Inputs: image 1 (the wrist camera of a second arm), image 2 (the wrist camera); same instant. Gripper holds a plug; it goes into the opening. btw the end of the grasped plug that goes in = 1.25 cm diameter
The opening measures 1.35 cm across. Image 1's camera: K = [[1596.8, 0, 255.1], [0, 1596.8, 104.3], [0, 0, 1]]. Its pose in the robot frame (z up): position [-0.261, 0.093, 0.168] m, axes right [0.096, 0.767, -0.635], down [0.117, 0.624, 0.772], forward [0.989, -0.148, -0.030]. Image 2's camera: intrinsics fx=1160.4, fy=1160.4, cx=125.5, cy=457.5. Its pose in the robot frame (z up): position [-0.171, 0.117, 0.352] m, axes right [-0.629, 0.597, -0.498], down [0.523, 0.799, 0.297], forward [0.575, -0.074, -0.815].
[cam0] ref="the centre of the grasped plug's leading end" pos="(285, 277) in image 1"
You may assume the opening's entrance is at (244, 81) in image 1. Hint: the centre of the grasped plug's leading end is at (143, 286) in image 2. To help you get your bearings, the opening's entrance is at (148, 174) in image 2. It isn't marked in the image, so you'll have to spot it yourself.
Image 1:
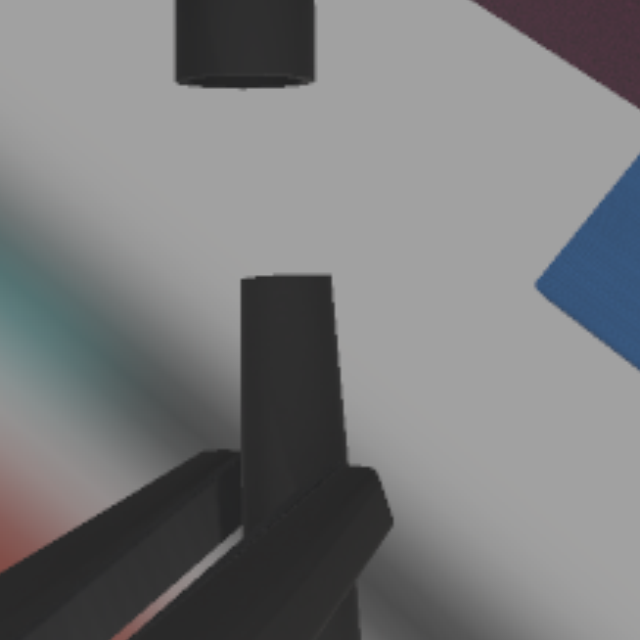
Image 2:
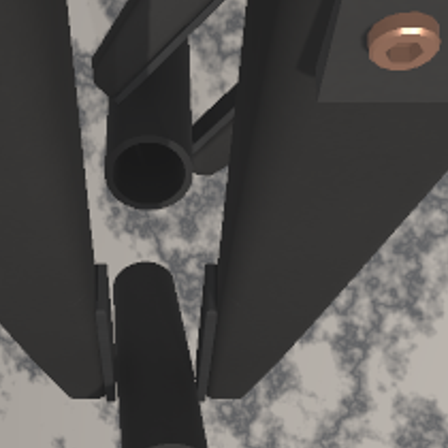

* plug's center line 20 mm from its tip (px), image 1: (294, 450)

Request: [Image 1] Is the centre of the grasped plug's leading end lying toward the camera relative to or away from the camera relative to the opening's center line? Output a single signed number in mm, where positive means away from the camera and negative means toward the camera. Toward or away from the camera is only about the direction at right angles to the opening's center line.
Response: +5.8

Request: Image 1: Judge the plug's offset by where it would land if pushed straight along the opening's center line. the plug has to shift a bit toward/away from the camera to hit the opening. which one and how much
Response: toward, 5.8 mm
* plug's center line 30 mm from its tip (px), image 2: (159, 406)
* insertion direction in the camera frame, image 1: [0.00, -1.00, 0.09]
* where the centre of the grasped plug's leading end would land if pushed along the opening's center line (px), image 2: (144, 207)
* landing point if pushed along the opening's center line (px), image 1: (284, 86)
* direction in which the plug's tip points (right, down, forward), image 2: [-0.07, -0.73, 0.68]
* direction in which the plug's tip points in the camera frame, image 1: [-0.04, -0.98, 0.18]
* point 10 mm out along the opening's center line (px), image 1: (245, 167)

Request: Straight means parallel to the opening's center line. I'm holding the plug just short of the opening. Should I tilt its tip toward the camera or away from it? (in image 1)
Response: Toward the camera.

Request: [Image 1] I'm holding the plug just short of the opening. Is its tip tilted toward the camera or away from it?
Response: Away from the camera.

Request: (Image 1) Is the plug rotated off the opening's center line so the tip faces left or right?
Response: left
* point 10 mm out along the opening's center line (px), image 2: (148, 207)

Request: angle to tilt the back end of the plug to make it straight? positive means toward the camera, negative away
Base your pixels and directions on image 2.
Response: -2°

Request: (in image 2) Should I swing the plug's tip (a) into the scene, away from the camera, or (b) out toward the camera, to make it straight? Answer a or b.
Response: b

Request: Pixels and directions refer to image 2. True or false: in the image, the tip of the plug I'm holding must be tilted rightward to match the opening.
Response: True

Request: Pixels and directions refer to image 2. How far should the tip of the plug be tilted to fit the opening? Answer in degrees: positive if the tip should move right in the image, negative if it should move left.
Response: +5°
